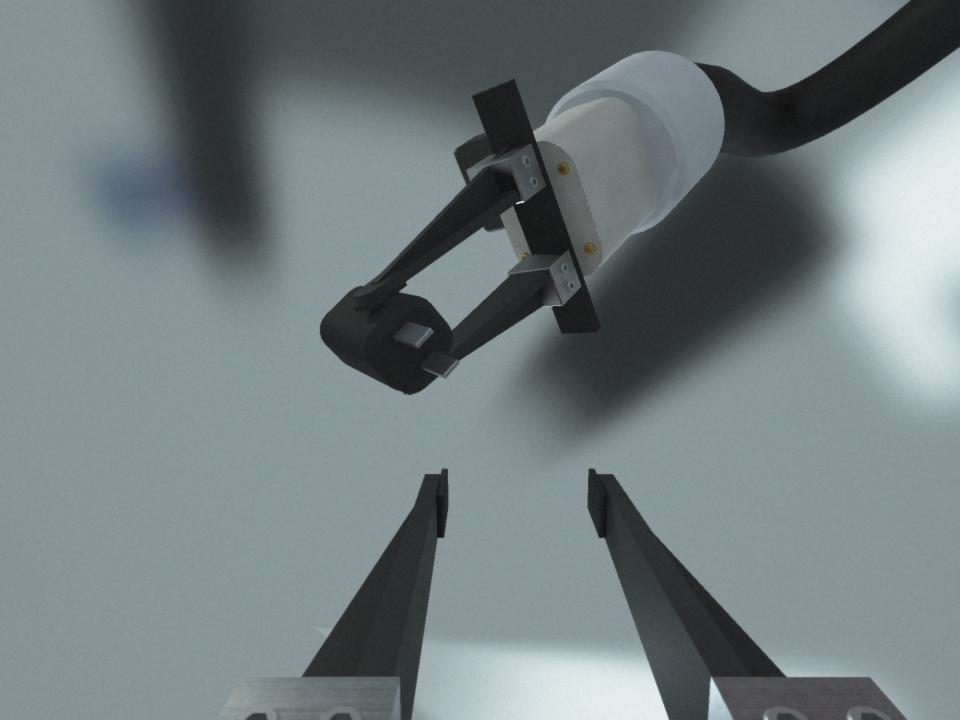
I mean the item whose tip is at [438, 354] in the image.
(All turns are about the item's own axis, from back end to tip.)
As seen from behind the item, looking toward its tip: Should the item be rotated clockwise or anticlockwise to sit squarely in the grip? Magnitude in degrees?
anticlockwise, 15 degrees
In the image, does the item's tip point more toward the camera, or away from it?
toward
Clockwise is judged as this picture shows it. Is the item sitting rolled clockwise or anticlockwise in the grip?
anticlockwise
